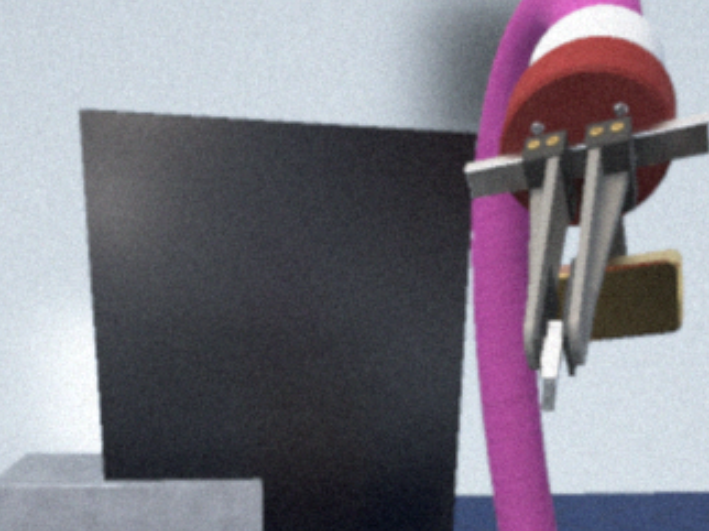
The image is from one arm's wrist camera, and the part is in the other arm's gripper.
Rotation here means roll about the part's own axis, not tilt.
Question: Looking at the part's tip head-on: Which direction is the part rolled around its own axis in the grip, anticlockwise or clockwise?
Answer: Clockwise
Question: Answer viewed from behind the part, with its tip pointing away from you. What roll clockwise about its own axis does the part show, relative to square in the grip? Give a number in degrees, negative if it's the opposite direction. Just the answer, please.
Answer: -11
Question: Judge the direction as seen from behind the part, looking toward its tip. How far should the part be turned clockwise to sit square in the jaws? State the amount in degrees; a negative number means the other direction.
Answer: +11
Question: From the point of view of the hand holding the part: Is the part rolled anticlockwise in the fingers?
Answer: Yes
